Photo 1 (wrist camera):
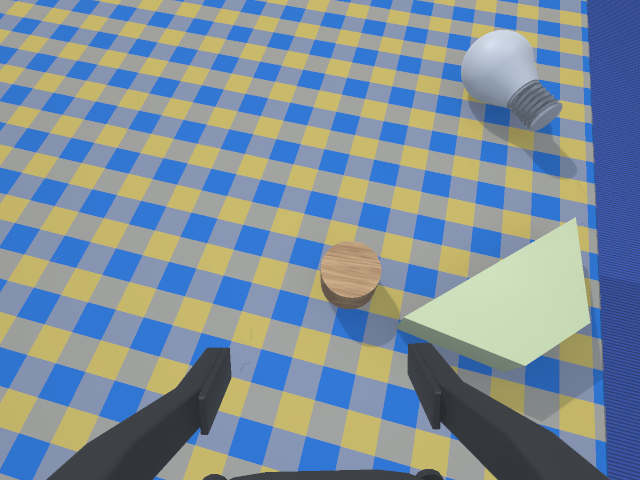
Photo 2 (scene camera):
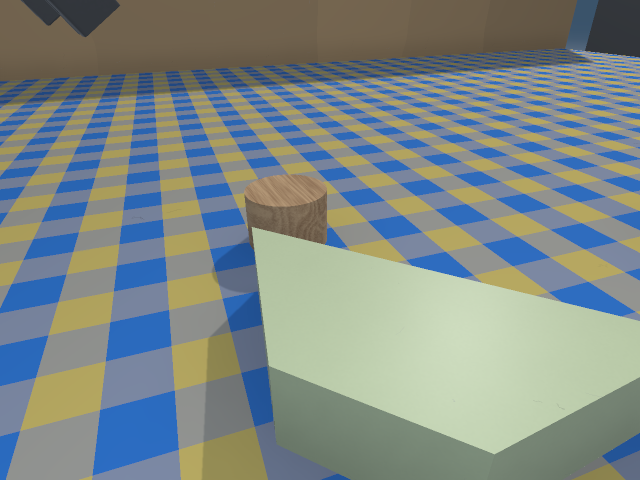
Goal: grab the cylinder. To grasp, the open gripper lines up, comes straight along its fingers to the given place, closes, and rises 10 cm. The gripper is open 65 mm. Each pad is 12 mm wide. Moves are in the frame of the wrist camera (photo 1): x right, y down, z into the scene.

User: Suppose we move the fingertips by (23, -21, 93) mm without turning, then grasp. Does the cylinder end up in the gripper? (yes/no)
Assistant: yes

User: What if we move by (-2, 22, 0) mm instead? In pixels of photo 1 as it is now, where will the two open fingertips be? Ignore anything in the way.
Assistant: (225, 423) and (401, 419)

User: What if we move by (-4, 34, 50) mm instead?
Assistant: (245, 399) and (377, 396)

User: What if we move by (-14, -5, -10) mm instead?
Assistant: (184, 358) and (374, 354)

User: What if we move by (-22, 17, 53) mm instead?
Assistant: (211, 363) and (340, 360)
